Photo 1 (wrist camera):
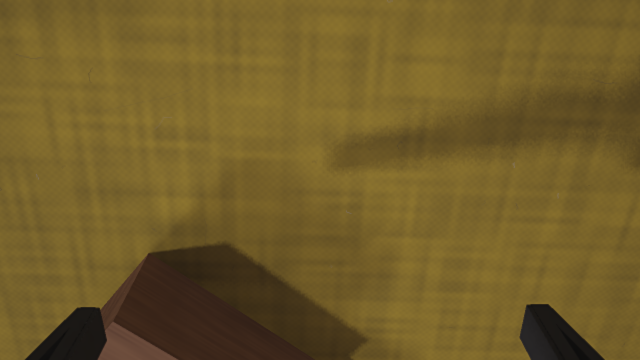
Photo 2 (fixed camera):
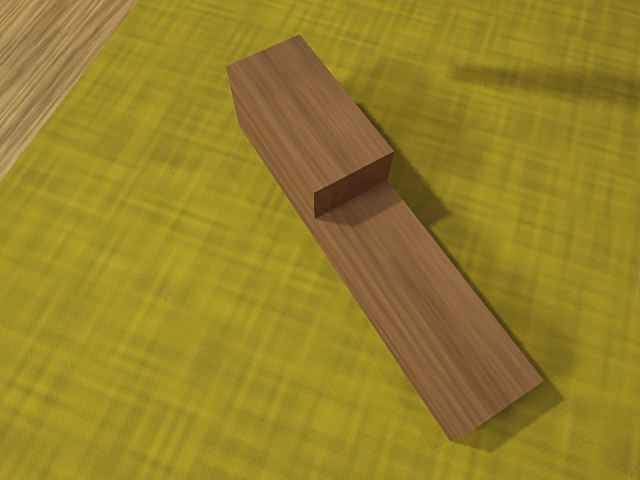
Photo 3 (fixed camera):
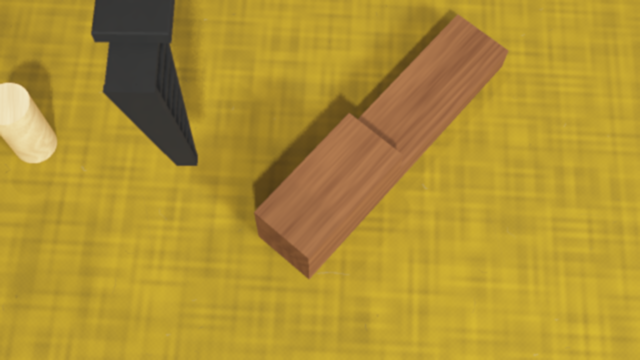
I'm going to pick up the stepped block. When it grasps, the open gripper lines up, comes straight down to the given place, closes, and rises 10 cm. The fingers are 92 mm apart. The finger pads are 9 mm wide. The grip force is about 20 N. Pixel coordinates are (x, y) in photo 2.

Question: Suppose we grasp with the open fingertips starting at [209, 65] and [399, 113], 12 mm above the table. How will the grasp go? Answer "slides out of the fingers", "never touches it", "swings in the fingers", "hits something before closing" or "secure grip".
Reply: slides out of the fingers
